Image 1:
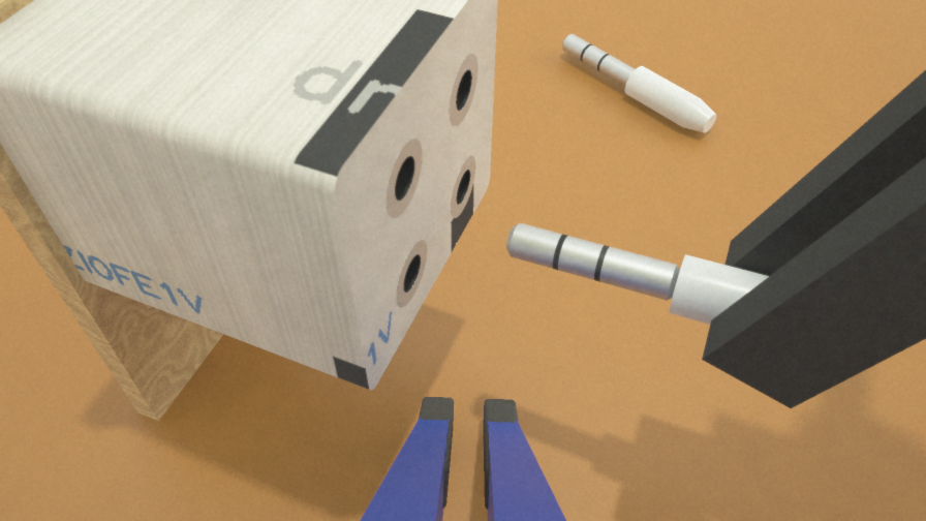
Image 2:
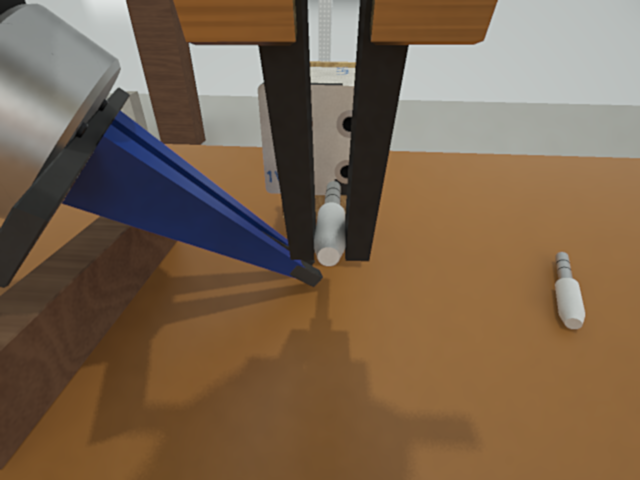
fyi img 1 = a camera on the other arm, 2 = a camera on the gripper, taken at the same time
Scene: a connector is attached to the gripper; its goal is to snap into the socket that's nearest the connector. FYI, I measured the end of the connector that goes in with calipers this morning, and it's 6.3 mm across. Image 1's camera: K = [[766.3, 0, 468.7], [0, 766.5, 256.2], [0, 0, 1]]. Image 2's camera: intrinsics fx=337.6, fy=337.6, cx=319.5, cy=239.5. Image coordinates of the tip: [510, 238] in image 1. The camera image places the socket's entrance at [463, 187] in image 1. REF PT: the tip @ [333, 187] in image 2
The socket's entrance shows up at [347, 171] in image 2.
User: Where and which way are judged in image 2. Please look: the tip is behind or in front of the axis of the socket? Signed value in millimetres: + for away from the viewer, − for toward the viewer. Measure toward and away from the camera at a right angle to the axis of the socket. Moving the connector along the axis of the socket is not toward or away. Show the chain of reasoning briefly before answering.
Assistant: Image 2: tip at [333, 187], socket at [347, 171]
Image 1: tip at [510, 238], socket at [463, 187]
Let g be the gap along the axis, d the offset away from image 2's camera, and s the offset to the right in image 2
s ≈ -6.4 mm
In image 2 it looks 6.4 mm out along the axis: 0.38 g + 0.92 d + 0.05 s = 6.4
In image 1 it looks 10.9 mm out along the axis: 0.96 g + 0.21 d + 0.17 s = 10.9
Solving: g = 12.0 mm, d = 2.4 mm
So: 2.4
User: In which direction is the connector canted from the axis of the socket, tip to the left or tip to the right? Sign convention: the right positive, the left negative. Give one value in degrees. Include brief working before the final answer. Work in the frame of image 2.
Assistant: Tip at [333, 187]
50 mm back along its center line: [329, 241]
If it were straight, that would be at [331, 251]
The difference has a component of 1.6 px to the left
At about 3.05 px/mm, that's 1.6 / 3.05 = 0.5 mm
Its back end leans asin(0.5 / 50) = 1° that way, so its tip points to the right
So: 1
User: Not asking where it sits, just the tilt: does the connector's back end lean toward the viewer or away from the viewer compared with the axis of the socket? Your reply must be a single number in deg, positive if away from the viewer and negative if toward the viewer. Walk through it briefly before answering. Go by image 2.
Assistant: If it were straight, the connector would be seen about 25° from end-on
It's seen about 20° from end-on
Its back end leans 25 - 20 = 5° toward the viewer, so its tip points away from the viewer
So: -5
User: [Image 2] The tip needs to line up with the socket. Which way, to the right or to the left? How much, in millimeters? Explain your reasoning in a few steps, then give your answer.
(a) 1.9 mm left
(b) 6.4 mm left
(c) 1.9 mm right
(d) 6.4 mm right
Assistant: Tip at [333, 187], socket at [347, 171]
Gap along the axis ≈ 11.9 mm
Pushed straight in, it lands at [333, 176]
Its miss has a component of 13.3 px to the left
Scale that way ≈ 2.08 px/mm
Offset = 13.3 / 2.08 = 6.4 mm
So: d
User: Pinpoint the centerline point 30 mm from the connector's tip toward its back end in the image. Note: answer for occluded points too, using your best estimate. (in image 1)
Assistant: [677, 284]
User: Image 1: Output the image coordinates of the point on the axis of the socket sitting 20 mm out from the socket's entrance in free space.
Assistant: [565, 218]
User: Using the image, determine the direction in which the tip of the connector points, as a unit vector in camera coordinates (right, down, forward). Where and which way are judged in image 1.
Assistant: [-0.92, -0.26, 0.31]
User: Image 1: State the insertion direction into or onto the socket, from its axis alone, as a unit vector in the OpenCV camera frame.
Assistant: [-0.92, -0.30, 0.24]
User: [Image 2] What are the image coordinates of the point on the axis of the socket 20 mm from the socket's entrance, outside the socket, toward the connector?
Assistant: [348, 189]
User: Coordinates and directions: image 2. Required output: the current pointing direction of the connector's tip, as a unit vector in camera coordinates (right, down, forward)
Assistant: [0.06, -0.49, 0.87]
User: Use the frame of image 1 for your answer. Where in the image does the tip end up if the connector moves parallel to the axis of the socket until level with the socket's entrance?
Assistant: [450, 219]
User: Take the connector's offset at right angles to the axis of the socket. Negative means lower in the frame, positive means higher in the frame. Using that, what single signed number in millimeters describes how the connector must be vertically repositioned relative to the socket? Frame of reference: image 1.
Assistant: +6.4 mm
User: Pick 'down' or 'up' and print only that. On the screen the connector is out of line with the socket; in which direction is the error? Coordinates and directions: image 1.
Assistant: down
